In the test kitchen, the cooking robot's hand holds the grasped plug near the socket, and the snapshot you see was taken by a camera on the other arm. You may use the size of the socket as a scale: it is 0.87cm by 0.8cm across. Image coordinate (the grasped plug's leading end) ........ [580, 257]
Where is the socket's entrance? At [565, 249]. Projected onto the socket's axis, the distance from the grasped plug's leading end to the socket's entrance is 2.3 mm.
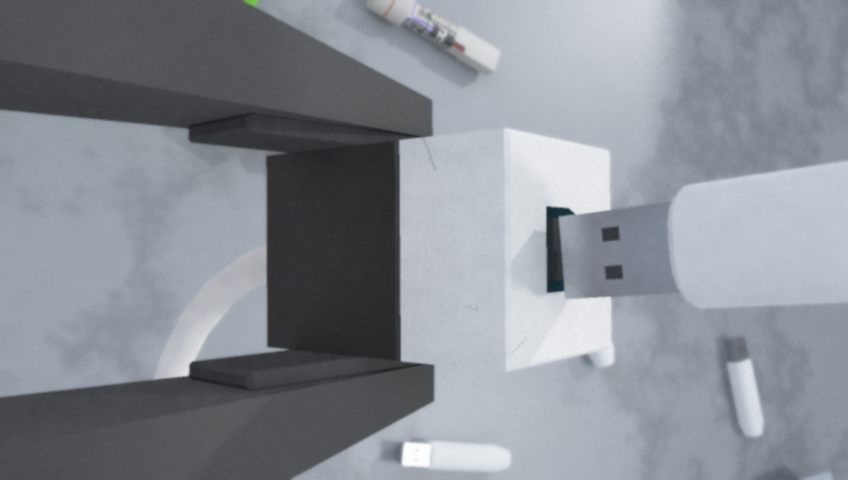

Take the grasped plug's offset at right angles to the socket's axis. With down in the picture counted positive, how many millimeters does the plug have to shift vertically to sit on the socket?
-0.8 mm
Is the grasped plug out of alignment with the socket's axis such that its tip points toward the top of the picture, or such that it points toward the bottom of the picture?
Down
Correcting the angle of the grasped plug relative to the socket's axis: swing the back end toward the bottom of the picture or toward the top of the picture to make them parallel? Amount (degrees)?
Down, 5°
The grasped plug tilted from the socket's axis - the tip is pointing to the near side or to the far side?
Far side
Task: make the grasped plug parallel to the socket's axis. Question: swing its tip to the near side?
Yes
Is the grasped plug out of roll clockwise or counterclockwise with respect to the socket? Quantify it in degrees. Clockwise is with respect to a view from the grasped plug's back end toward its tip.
0°
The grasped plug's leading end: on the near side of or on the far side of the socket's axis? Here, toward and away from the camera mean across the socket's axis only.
Near side
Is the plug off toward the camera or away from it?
toward
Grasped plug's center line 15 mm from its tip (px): [727, 243]
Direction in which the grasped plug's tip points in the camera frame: [-0.73, 0.10, 0.67]
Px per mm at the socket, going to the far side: 4.7
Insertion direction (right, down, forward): [-0.79, 0.01, 0.61]
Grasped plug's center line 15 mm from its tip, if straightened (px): [733, 257]
